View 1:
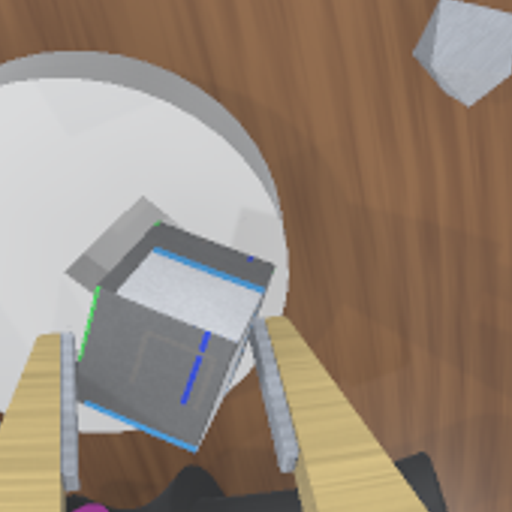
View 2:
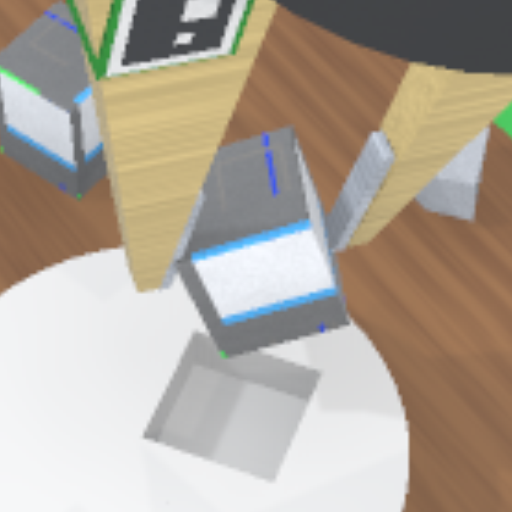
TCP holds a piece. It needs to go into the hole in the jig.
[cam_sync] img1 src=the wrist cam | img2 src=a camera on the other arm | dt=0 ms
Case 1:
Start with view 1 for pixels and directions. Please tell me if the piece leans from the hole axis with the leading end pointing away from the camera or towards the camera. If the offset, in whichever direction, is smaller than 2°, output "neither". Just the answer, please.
Away
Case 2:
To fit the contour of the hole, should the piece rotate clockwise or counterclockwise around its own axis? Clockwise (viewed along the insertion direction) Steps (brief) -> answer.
Across its leading end, its midline runs from [144, 272] to [257, 316]
Matched to the hole, that would run from [157, 250] to [242, 337]
So it's rolled about 28° counterclockwise
Answer: Clockwise
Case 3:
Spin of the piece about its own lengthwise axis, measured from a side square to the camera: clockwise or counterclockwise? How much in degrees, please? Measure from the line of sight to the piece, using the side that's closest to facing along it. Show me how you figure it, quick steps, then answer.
Across its leading end, its midline runs from [144, 272] to [257, 316]
Square to the camera, that would run from [148, 261] to [252, 326]
So it's rolled about 13° counterclockwise
Answer: Counterclockwise, 13°
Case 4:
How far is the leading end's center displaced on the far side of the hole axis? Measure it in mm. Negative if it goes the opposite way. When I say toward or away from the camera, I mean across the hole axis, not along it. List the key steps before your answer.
View 1: leading end at [200, 294], hole at [148, 271]
View 2: leading end at [278, 293], hole at [232, 404]
Let g be the gap along the axis, d the offset away from view 1's camera, and s the offset to the right in view 1
s ≈ 9.6 mm
In view 1 it looks 2.8 mm out along the axis: 0.55 g + 0.83 d - 0.05 s = 2.8
In view 2 it looks 18.4 mm out along the axis: 0.52 g - 0.81 d + 0.27 s = 18.4
Solving: g = 18.0 mm, d = -8.0 mm
Answer: -8.0
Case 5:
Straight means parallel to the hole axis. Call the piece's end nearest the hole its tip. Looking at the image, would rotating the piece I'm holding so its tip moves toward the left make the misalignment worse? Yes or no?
No
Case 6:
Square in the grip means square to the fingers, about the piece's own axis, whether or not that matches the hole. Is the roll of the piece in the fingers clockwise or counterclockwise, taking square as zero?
Clockwise
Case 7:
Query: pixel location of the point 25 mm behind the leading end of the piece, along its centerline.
[149, 370]
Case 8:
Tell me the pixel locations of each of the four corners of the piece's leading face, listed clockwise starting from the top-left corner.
[158, 219], [276, 263], [239, 364], [130, 320]
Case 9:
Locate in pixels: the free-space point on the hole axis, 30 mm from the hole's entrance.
[134, 371]
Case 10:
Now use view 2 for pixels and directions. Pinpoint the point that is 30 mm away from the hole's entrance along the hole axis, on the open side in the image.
[236, 302]
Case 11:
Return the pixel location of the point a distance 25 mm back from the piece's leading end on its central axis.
[235, 198]
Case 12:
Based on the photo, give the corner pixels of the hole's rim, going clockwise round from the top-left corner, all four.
[194, 330], [322, 371], [273, 482], [142, 437]
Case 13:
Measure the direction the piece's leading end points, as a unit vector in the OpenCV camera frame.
[0.37, 0.48, 0.79]
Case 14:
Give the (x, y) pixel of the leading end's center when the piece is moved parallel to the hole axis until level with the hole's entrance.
[273, 353]
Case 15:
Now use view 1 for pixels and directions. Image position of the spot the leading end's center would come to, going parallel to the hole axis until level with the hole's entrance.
[201, 239]
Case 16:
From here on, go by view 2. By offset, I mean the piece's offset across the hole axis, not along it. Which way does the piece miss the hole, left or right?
right
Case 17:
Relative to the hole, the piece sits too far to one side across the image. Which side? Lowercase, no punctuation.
right
